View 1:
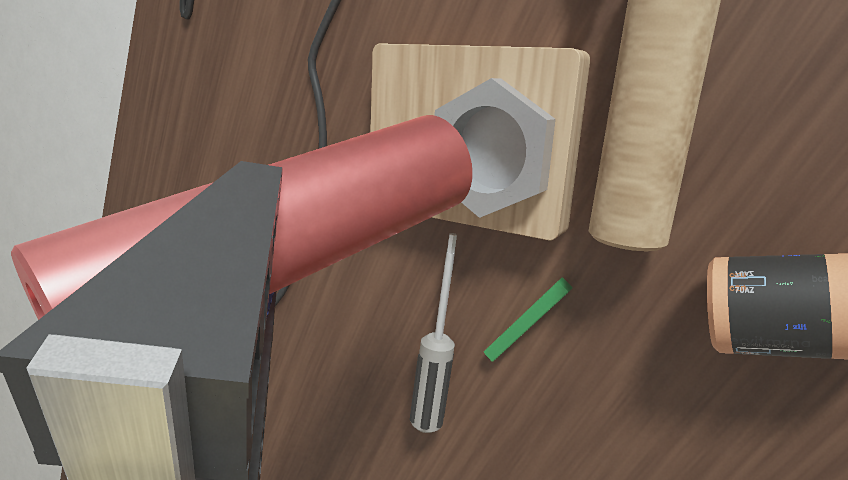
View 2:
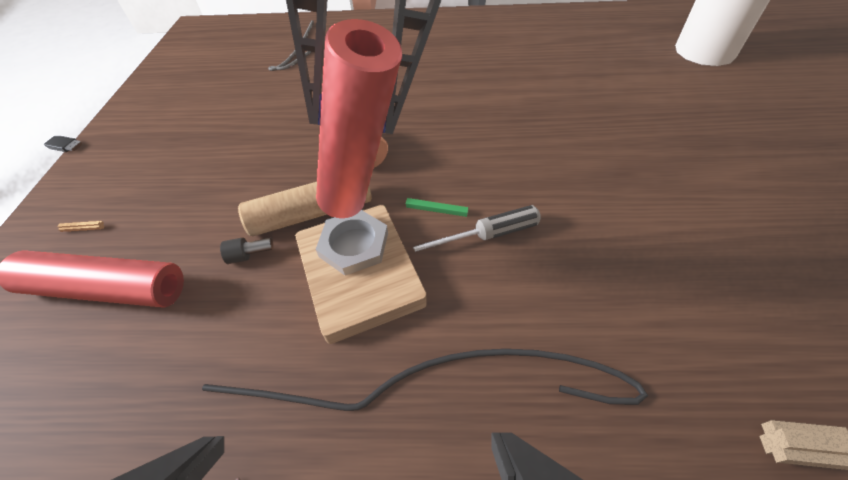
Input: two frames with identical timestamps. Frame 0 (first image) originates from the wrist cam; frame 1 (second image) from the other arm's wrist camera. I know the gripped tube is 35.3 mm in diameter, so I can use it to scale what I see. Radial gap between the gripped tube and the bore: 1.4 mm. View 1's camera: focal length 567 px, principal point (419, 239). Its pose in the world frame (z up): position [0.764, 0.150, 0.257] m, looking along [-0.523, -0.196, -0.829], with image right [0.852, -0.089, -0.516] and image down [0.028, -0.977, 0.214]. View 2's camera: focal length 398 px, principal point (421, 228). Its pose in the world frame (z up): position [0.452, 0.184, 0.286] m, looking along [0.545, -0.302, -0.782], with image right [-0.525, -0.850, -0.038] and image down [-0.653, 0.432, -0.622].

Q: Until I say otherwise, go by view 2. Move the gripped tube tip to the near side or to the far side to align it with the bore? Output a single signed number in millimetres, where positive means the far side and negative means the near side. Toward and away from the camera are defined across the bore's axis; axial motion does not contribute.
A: -1.5
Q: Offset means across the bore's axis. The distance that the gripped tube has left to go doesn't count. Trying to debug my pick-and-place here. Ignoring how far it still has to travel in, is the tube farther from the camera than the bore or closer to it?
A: Farther
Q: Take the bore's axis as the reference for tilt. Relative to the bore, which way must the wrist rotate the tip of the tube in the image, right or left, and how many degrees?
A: Right, 13.1 degrees
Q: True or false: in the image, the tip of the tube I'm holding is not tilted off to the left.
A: False
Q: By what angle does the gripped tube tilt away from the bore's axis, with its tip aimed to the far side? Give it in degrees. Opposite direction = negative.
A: 14.2
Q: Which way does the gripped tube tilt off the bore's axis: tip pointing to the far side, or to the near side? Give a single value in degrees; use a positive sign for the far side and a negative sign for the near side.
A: 14.2
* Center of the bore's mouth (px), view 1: (485, 150)
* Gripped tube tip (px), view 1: (436, 162)
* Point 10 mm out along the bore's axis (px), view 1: (475, 152)
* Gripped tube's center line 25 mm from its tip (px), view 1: (386, 182)
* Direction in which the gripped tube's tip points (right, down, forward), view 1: [0.71, -0.36, 0.60]
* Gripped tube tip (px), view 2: (340, 197)
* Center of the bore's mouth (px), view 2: (351, 237)
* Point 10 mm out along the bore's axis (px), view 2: (349, 229)
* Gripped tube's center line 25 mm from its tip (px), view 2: (343, 177)
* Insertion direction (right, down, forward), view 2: [0.04, 0.62, 0.78]
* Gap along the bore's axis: 46.1 mm
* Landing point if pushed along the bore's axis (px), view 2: (351, 235)
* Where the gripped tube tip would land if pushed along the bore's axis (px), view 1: (488, 151)
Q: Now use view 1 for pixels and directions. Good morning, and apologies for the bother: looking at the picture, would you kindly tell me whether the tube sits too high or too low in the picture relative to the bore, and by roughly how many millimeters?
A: Too low, by 0.8 mm
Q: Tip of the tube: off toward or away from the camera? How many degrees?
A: Toward, 17.8°
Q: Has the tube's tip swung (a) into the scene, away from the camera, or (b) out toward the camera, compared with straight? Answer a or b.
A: b
